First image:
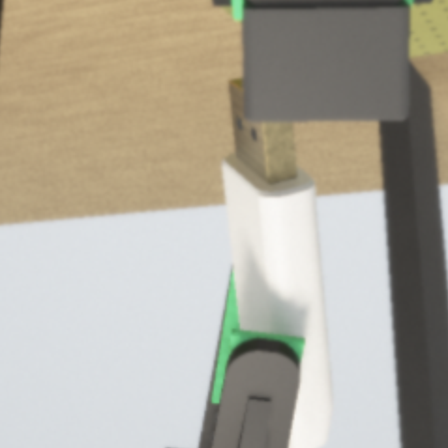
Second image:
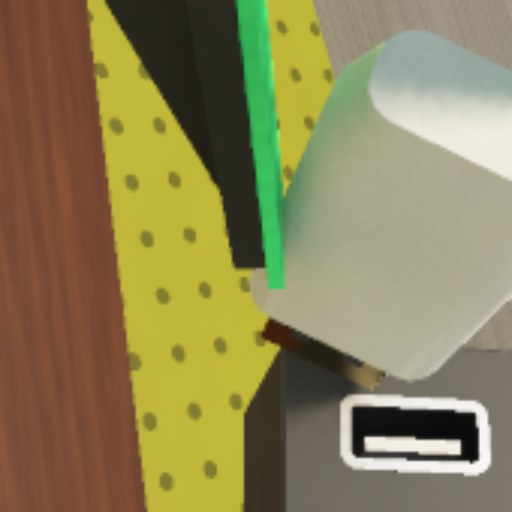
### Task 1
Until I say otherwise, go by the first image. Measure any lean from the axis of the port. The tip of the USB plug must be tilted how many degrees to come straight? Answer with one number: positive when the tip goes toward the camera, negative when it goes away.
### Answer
-2°

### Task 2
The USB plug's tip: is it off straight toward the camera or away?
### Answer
Toward, by 2°.

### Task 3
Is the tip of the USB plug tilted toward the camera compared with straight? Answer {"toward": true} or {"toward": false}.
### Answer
{"toward": true}

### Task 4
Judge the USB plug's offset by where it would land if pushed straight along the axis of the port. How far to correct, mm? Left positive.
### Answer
-8.2 mm

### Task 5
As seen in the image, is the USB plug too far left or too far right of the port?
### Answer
Too far left

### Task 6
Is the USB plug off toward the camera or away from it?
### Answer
away

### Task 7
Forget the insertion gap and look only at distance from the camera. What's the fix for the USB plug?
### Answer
Move it toward the camera.

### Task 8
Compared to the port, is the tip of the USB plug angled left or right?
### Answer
Left.
